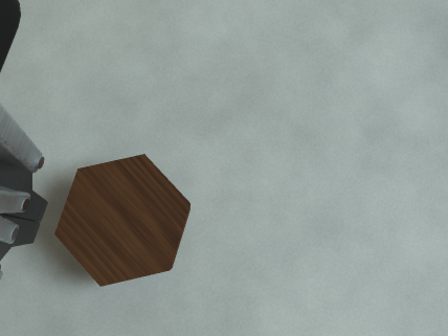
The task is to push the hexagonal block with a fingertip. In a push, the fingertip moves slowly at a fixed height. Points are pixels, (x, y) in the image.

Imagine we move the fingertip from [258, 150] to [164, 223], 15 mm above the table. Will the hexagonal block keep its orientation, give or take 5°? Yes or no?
No
